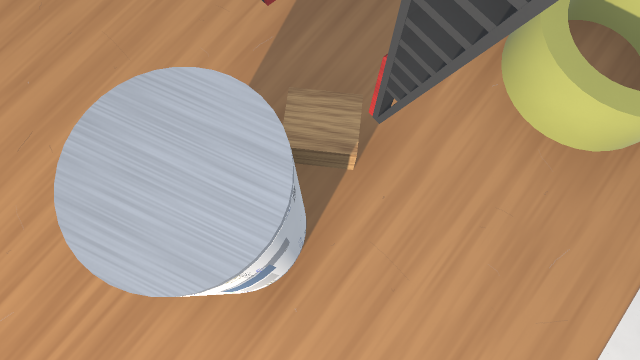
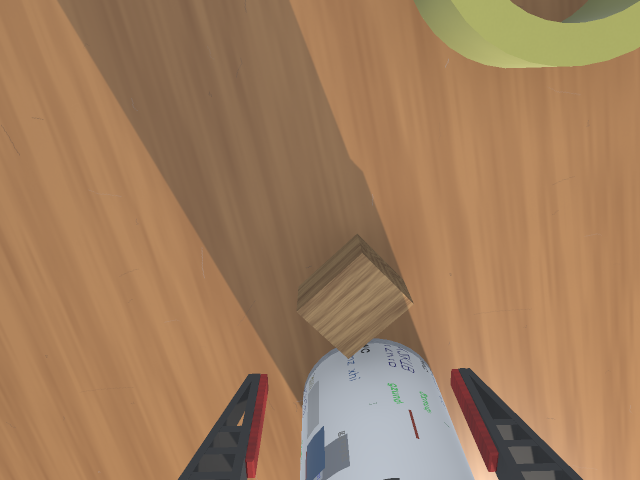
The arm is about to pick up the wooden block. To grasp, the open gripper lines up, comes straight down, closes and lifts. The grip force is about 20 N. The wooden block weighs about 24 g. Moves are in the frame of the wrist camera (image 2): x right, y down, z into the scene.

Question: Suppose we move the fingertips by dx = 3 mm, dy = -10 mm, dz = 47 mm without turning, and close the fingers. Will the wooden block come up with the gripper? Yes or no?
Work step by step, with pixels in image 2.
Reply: Open fingertips: (286, 326) and (429, 322)
Their height above the table: 38 mm
Way in: clear.
Between the pads: nothing. They close 11 mm short of it.
Answer: No
